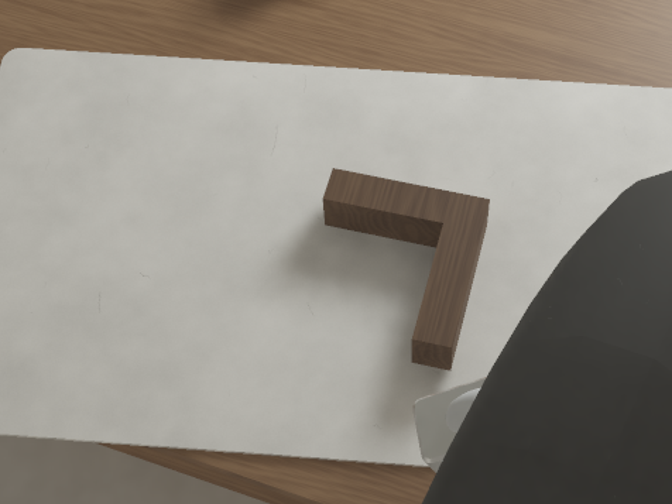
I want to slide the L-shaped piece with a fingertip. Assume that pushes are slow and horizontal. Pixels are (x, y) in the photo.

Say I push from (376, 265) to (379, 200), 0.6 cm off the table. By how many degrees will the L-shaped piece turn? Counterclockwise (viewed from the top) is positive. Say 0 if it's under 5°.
-26

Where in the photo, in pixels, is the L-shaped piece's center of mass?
(424, 249)

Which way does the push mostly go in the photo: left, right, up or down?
up
